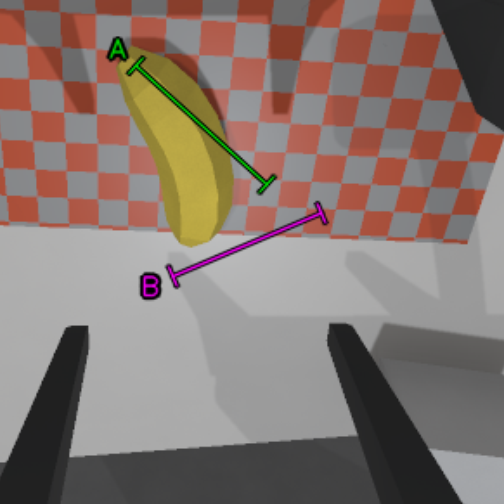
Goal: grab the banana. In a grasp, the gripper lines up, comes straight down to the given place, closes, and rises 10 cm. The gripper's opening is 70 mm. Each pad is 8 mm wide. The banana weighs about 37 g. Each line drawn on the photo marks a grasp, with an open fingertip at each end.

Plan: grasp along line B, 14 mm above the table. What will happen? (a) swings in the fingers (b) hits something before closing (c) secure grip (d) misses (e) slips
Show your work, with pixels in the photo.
Open fingertips: (172, 276) and (321, 213)
Way in: clear.
Between the pads: nothing. They close 6 mm to the side of it.
Answer: d
